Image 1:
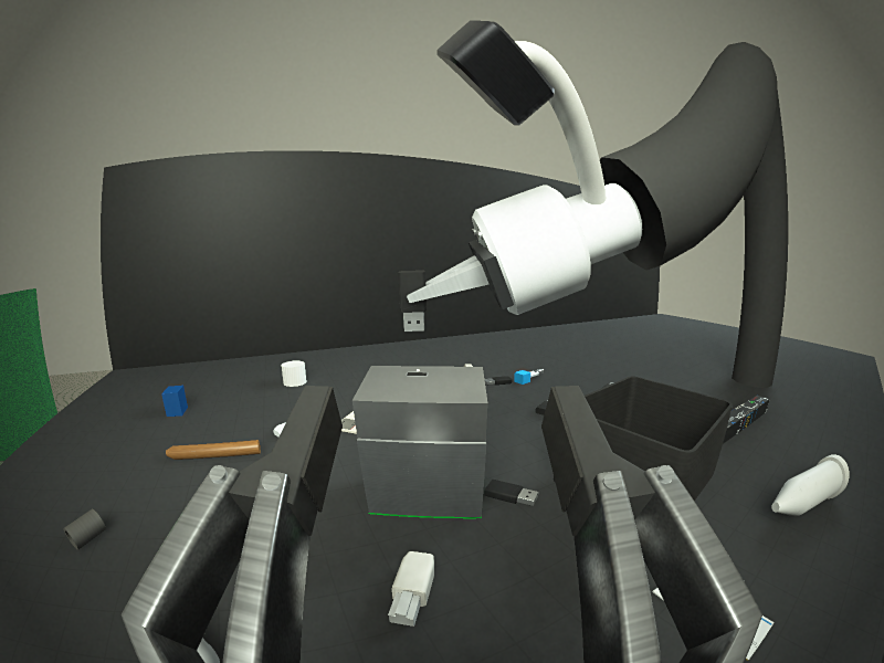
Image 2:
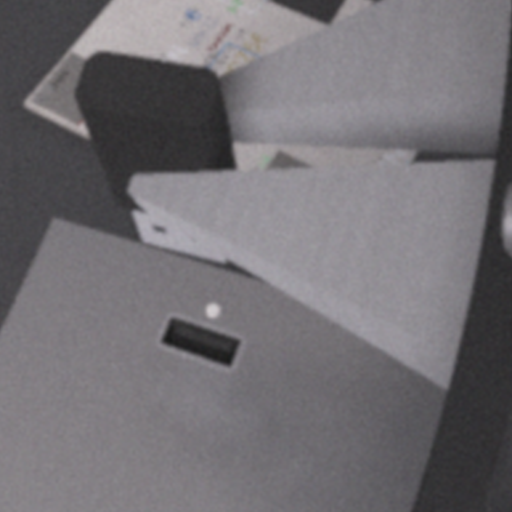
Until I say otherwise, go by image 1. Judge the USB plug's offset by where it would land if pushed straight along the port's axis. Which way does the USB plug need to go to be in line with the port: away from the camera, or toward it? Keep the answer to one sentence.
It needs to go toward the camera.
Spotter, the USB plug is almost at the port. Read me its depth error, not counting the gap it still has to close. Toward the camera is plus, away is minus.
-4 mm
